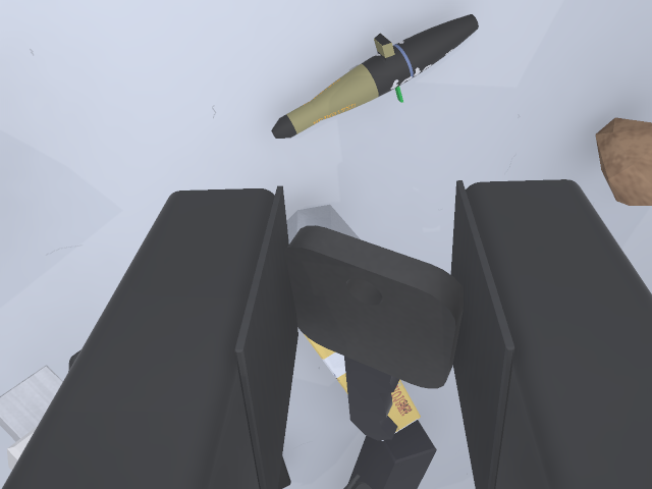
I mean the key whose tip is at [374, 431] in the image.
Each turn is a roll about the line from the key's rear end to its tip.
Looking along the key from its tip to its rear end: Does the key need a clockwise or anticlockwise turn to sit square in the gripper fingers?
Clockwise

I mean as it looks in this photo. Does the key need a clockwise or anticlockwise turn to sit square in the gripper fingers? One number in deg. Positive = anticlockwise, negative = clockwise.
+26

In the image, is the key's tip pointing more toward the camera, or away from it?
Away
